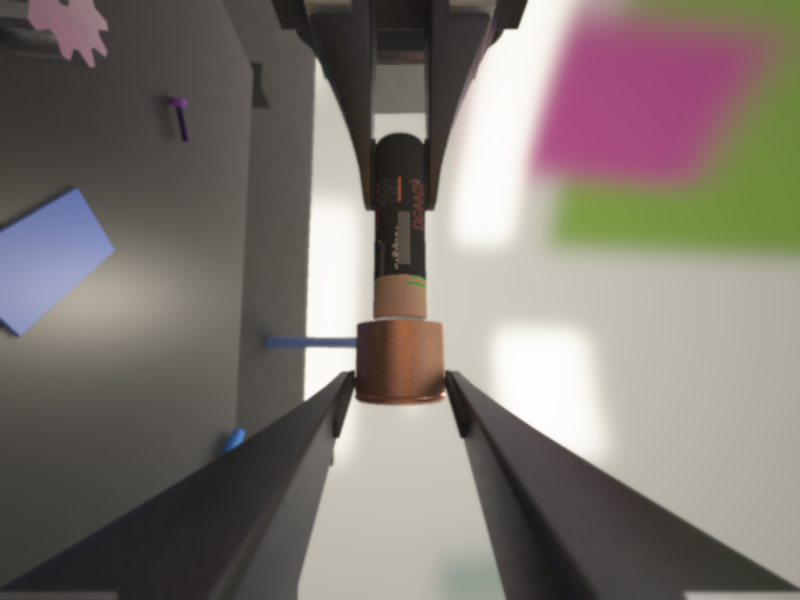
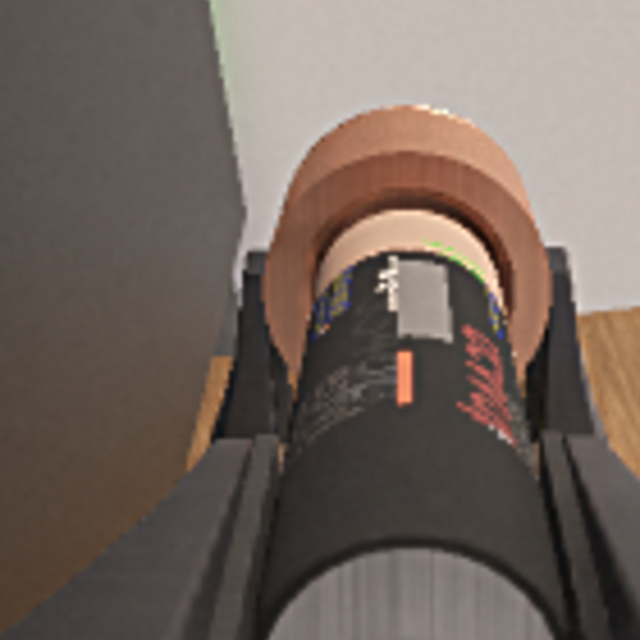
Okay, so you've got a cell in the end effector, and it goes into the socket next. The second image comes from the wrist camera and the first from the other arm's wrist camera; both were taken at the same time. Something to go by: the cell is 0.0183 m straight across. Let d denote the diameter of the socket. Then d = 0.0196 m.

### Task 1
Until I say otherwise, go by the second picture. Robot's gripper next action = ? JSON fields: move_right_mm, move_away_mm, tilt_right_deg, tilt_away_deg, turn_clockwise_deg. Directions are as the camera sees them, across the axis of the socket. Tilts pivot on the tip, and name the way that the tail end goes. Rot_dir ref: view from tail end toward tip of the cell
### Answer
{"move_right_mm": 0.0, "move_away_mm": 0.0, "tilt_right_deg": 0, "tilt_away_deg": 0, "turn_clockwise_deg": 0}
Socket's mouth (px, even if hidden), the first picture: (400, 325)
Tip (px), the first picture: (400, 319)
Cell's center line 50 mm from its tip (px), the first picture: (400, 184)
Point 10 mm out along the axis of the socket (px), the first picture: (400, 296)
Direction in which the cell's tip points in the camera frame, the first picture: [0.00, 0.98, -0.19]
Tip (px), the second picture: (407, 298)
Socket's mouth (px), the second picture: (407, 291)
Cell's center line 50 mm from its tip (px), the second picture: (409, 550)
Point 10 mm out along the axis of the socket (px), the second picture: (407, 326)
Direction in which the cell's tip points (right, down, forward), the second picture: [-0.01, -0.22, 0.98]
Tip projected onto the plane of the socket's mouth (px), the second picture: (407, 291)
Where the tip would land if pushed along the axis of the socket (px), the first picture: (400, 325)
